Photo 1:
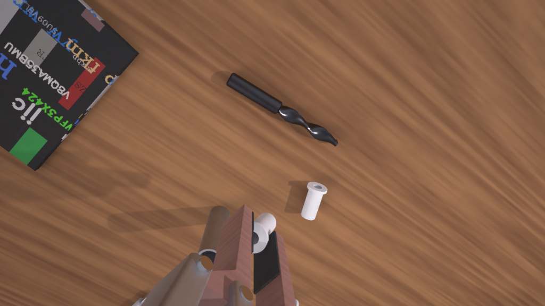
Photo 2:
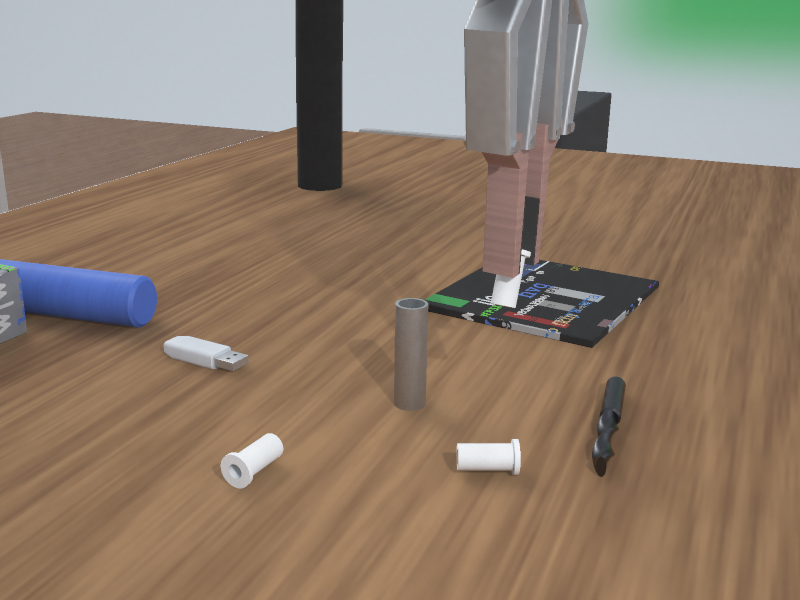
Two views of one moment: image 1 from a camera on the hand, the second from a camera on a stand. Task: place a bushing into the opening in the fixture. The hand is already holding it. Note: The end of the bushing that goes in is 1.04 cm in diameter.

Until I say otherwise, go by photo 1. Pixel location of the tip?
(266, 222)
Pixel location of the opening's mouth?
(209, 259)
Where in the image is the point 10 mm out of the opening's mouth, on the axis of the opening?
(206, 271)
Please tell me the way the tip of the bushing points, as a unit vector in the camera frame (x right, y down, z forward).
[0.25, -0.07, 0.97]
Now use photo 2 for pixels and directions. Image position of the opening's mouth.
(411, 303)
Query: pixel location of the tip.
(503, 305)
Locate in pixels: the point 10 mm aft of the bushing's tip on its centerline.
(507, 282)
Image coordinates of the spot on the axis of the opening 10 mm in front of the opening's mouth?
(412, 282)
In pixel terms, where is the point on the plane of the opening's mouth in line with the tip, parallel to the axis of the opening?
(502, 324)
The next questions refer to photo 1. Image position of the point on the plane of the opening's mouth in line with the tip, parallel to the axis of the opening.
(266, 213)
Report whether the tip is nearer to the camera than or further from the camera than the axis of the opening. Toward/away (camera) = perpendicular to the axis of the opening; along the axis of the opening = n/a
Nearer
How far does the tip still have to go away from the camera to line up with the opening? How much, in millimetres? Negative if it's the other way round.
34.1
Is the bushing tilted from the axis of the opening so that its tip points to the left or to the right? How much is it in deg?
18.6° right
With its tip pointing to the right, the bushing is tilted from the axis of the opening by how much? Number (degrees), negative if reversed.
18.6
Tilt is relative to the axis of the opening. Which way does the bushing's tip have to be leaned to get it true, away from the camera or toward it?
Toward
